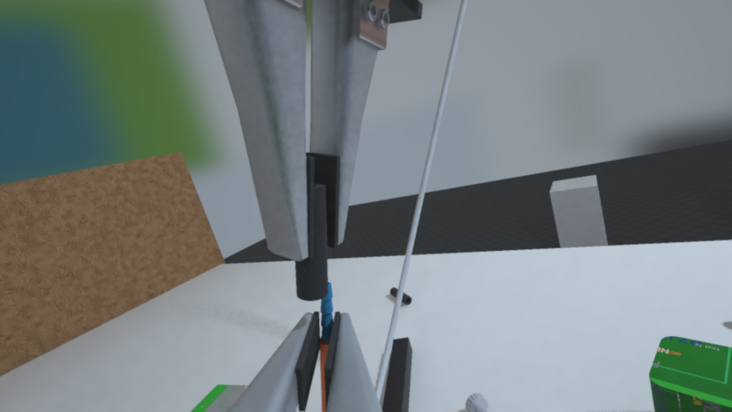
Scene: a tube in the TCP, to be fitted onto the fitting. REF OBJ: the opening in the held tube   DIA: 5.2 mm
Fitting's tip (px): (326, 283)
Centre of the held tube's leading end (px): (312, 294)
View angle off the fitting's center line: 66 degrees
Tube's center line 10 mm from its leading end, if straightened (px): (311, 266)
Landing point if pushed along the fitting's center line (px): (312, 294)
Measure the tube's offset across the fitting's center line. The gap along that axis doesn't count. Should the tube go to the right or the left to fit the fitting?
It should go to the right.
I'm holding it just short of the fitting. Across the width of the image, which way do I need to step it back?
To the right.
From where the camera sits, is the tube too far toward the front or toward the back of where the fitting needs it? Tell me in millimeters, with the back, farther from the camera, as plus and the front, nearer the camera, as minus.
-8 mm
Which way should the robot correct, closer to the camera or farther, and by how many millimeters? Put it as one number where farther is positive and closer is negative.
+8 mm
